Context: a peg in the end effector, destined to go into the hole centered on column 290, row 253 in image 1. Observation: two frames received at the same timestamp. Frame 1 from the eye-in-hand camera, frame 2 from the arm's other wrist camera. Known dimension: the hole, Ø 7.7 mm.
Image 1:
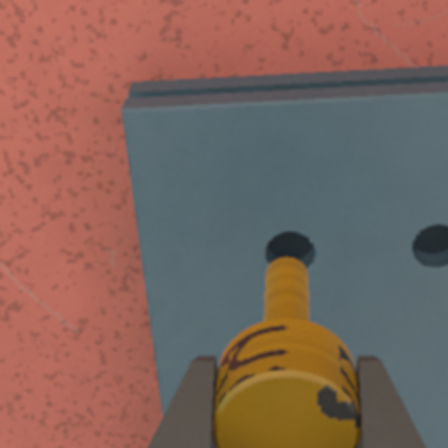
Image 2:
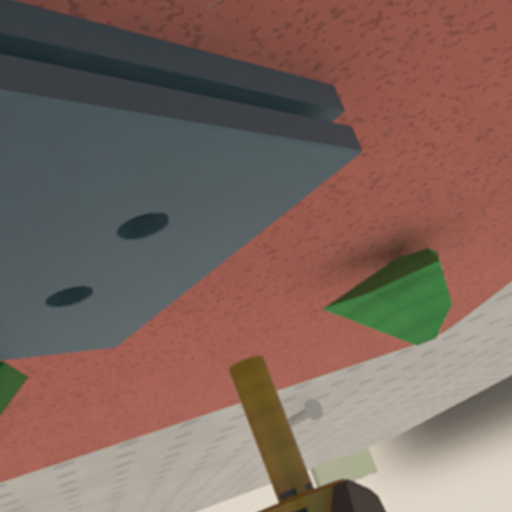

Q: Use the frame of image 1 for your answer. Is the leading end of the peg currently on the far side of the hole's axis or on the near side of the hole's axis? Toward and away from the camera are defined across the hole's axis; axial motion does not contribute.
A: Near side
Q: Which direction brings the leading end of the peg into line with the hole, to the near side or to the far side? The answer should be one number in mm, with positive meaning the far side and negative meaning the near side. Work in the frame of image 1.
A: 9.5
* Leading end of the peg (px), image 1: (286, 276)
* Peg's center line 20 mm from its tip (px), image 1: (286, 369)
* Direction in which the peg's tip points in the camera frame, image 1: [0.00, -0.43, 0.90]
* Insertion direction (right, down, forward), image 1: [0.00, -0.43, 0.90]
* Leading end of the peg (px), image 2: (245, 362)
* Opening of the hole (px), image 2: (143, 226)
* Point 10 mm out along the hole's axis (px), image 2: (166, 289)
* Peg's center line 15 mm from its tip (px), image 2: (282, 458)
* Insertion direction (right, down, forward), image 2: [-0.36, -0.91, 0.18]
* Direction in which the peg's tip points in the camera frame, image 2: [-0.36, -0.91, 0.18]
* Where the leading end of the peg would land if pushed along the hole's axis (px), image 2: (194, 228)
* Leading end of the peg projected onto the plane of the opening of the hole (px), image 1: (286, 198)
